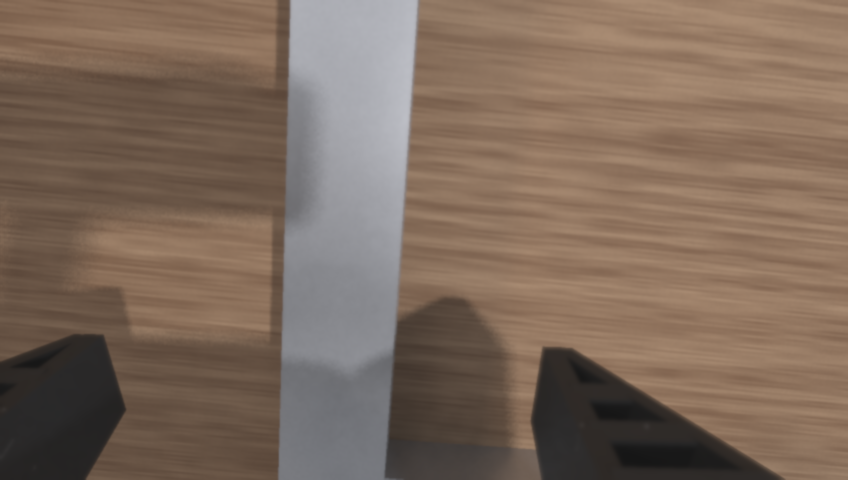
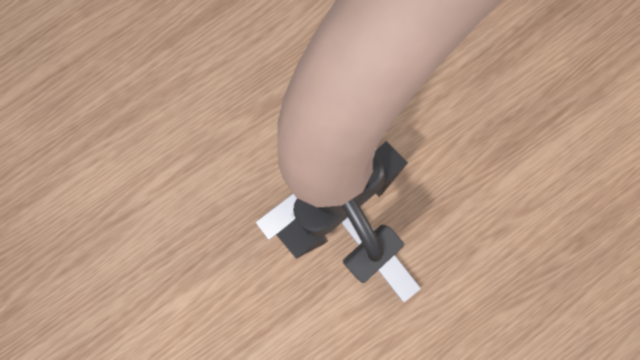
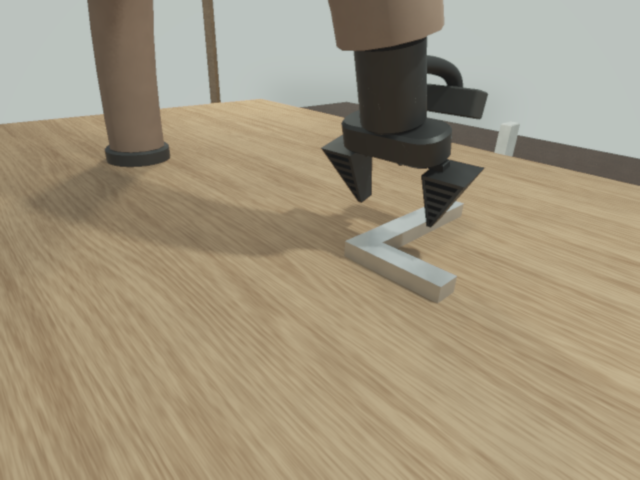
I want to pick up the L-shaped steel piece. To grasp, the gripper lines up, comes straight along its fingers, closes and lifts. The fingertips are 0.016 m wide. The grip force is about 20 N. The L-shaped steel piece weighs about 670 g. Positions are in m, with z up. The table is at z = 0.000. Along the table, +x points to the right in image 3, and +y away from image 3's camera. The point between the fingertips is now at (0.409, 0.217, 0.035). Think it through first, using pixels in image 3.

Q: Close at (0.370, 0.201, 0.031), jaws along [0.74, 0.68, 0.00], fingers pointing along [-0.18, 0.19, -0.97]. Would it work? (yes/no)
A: Open fingertips: (327, 230) and (382, 209)
Their height above the table: 0.031 m
Way in: clear.
Between the pads: nothing. They close 0.014 m short of it.
Answer: no
